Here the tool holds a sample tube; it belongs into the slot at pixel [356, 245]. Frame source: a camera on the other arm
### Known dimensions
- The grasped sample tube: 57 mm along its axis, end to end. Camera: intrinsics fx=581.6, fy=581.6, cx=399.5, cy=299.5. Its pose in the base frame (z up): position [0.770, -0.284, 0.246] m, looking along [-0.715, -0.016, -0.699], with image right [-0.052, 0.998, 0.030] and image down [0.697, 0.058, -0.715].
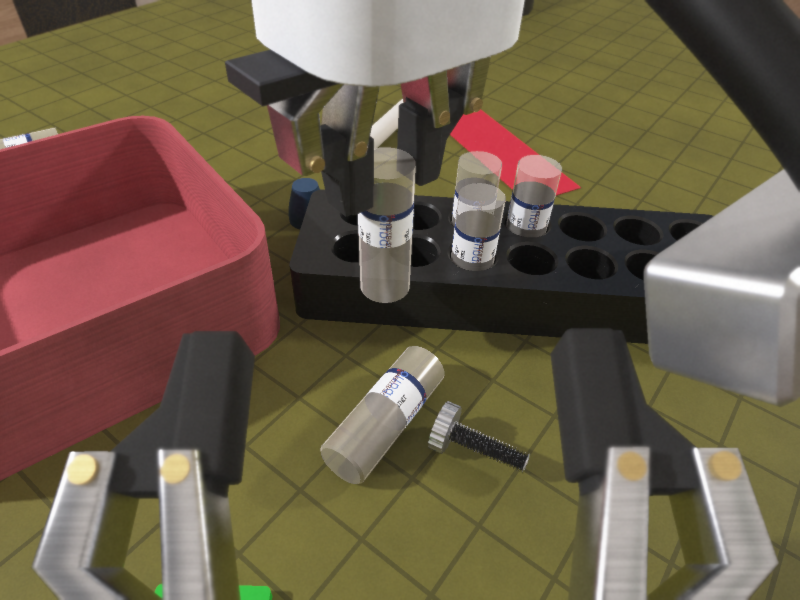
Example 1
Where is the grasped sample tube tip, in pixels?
x=385, y=287
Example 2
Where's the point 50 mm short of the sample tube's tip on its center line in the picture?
x=385, y=180
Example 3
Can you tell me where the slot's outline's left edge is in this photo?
x=333, y=245
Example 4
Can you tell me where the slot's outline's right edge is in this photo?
x=379, y=245
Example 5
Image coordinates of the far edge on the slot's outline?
x=356, y=231
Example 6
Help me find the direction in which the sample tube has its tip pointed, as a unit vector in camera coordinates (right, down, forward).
[-0.02, 0.71, 0.70]
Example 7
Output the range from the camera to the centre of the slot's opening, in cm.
26.9 cm
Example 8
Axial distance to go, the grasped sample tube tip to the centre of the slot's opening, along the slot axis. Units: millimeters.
10.1 mm
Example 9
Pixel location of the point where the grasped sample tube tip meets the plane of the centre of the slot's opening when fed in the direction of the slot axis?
x=384, y=305
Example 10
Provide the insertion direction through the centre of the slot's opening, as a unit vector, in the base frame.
[0.00, 0.00, -1.00]
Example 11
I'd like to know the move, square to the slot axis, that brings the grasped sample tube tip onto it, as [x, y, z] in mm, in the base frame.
[-37.4, -15.7, 0.0]
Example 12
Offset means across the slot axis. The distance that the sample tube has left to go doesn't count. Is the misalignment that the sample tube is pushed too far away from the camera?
No
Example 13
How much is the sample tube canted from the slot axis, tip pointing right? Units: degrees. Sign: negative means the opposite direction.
0
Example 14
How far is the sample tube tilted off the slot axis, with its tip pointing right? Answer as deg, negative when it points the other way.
0
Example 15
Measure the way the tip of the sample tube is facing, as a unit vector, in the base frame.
[-0.01, 0.01, -1.00]
